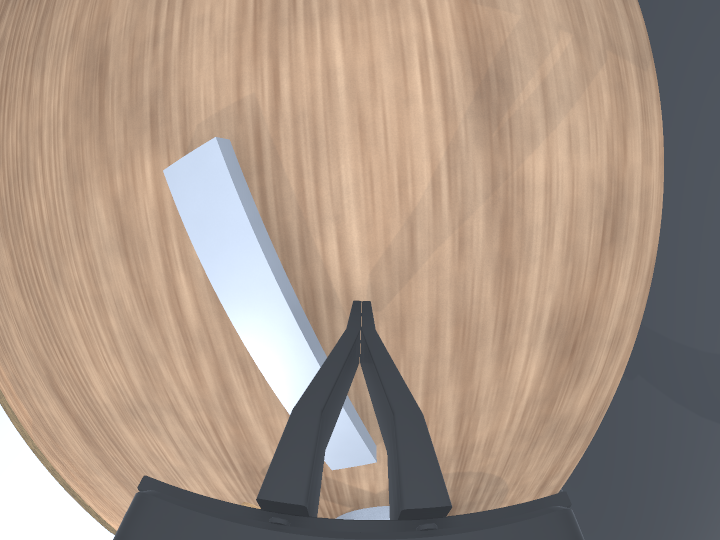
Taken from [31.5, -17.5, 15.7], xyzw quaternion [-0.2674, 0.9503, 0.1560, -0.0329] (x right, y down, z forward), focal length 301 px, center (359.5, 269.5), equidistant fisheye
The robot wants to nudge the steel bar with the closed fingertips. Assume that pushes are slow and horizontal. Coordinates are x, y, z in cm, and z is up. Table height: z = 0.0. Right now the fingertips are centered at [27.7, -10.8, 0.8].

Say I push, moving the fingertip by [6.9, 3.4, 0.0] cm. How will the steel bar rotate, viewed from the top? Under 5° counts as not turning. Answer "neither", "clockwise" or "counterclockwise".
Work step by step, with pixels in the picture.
The push goes from [361, 317] to [230, 303].
In the picture, it goes mostly left.
The center of mass is at [281, 342].
The push's line passes above the center of mass.
Pushing left, above the center of mass, turns it counterclockwise.
Answer: counterclockwise

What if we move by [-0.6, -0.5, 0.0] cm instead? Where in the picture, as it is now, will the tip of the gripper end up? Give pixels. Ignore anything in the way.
[375, 315]
